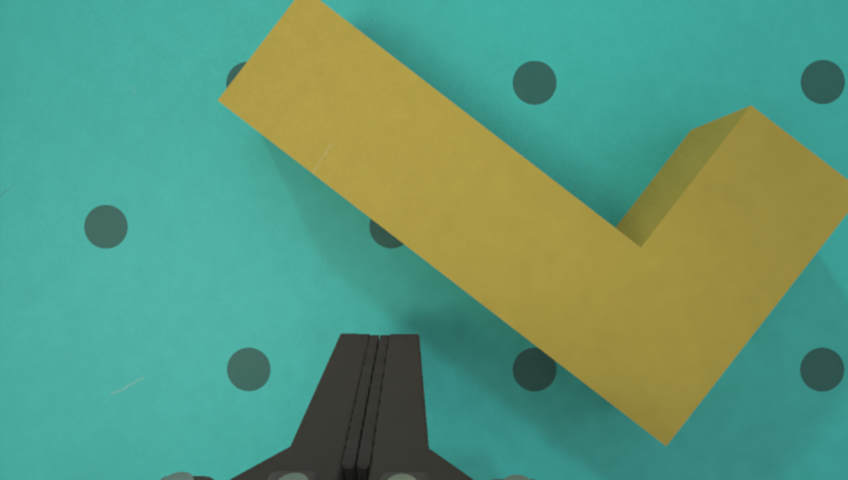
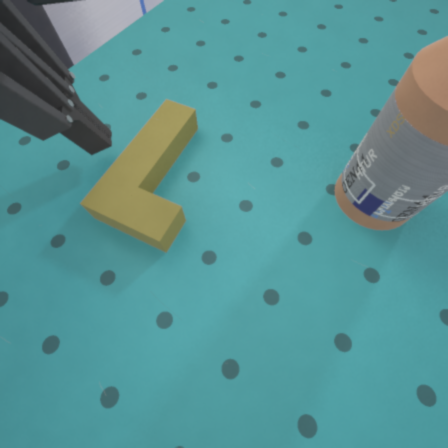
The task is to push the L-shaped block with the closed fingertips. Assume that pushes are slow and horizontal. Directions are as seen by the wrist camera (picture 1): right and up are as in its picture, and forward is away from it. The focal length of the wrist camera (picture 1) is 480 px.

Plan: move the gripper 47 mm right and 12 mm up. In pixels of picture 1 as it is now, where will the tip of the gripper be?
[590, 322]

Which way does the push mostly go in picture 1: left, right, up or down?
right

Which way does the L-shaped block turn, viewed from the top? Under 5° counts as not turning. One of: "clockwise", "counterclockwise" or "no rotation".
counterclockwise

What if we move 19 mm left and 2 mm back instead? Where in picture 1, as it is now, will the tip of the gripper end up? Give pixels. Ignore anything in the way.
[293, 377]

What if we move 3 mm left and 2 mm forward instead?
[368, 372]
